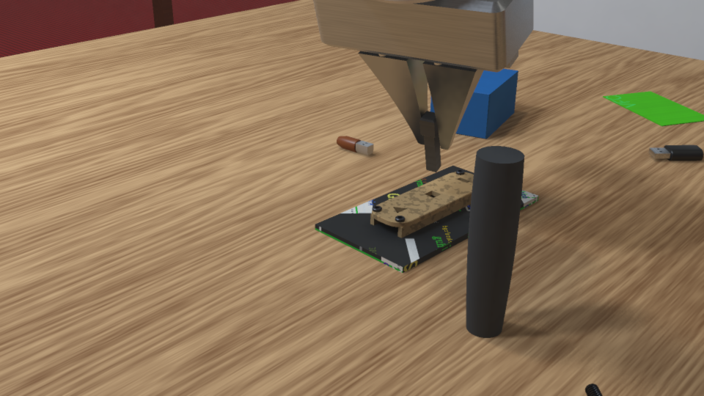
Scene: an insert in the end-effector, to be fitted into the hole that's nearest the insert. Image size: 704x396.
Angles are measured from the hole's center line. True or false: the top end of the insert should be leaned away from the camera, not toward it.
True

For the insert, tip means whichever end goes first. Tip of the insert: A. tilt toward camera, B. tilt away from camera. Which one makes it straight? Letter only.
A

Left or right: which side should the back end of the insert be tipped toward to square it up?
Right

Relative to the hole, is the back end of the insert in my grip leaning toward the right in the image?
No

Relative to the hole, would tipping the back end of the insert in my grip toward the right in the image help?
Yes
